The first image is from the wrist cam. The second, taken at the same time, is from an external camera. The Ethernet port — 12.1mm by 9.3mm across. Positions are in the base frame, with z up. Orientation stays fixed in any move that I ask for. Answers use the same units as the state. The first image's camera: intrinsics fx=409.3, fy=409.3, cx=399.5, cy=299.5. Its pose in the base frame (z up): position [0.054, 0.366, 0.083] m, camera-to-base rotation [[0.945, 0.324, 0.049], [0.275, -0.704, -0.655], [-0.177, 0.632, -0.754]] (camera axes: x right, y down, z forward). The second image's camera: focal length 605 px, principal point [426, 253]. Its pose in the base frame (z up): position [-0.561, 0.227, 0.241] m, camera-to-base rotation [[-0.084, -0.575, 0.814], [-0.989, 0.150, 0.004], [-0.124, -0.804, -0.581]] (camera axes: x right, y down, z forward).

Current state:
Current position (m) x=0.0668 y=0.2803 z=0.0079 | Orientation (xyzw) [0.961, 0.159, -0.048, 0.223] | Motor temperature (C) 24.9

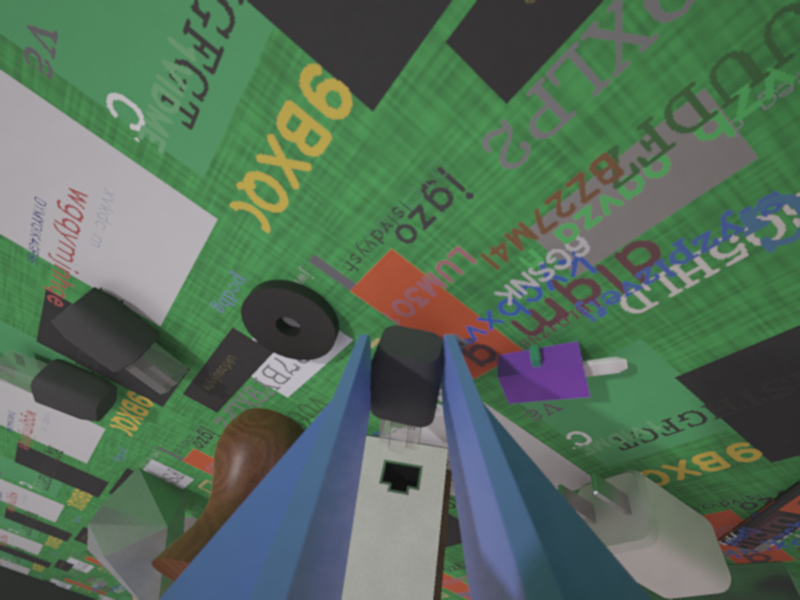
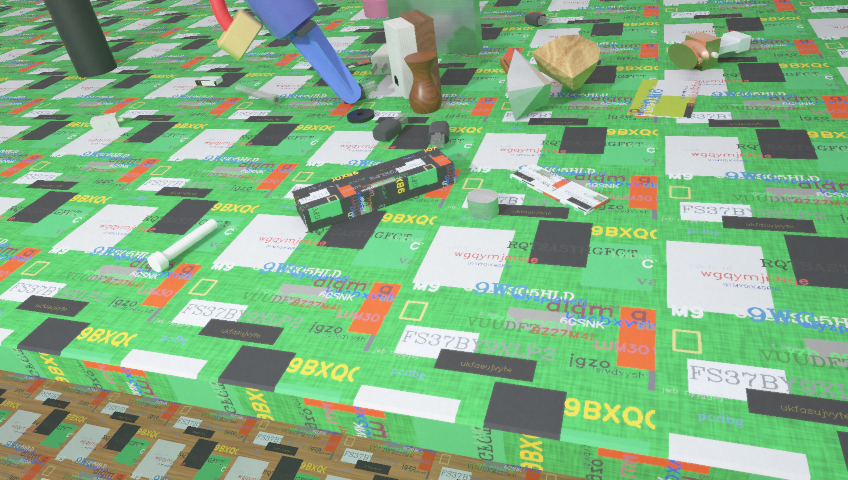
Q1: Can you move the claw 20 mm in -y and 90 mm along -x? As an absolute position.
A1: x=-0.0232 y=0.2603 z=0.0079
